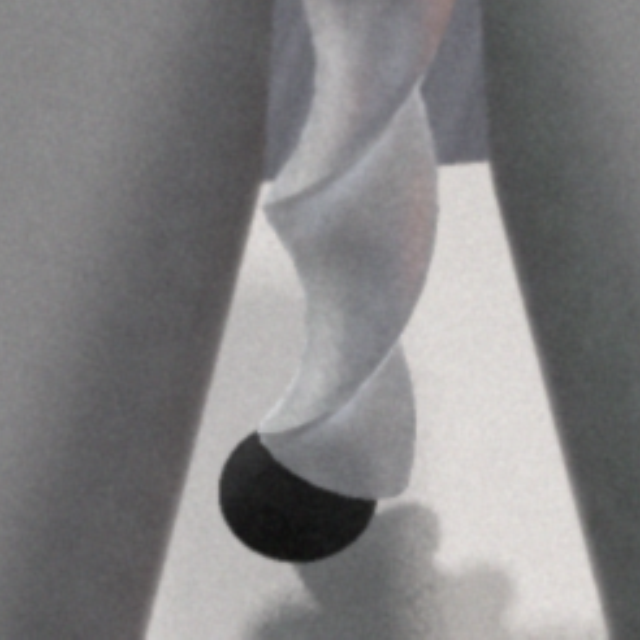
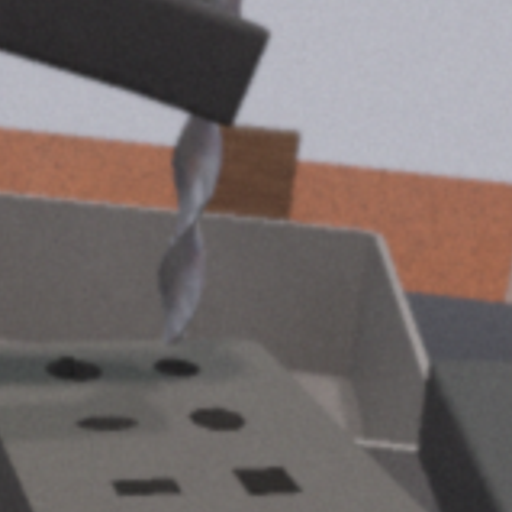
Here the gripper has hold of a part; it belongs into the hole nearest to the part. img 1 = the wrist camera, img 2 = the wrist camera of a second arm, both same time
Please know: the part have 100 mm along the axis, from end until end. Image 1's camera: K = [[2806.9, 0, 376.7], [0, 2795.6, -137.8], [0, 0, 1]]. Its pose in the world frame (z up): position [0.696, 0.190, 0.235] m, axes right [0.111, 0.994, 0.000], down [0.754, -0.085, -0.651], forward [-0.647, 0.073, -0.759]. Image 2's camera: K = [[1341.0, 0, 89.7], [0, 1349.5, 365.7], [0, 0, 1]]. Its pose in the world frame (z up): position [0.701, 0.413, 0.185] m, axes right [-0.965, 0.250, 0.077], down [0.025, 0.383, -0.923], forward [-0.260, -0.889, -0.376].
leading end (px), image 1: [335, 458]
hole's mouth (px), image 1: [298, 489]
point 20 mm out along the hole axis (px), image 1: [289, 302]
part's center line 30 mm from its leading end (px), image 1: [354, 137]
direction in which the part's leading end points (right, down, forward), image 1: [-0.04, 0.66, 0.75]
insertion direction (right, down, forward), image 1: [0.00, 0.65, 0.76]
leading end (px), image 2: [173, 337]
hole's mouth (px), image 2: [176, 367]
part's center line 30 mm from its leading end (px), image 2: [193, 178]
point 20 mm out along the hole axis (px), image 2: [187, 265]
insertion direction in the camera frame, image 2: [-0.08, 0.92, 0.38]
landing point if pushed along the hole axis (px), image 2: [169, 371]
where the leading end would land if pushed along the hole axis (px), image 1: [336, 518]
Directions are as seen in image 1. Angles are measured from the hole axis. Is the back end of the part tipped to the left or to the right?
right
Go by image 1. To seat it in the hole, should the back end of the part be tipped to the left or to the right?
left
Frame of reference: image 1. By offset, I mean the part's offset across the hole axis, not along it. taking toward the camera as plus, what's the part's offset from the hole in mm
+1.9 mm
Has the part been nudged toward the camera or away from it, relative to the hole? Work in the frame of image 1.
Toward it
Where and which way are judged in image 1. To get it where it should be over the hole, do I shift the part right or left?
left
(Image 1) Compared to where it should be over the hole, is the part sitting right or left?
right
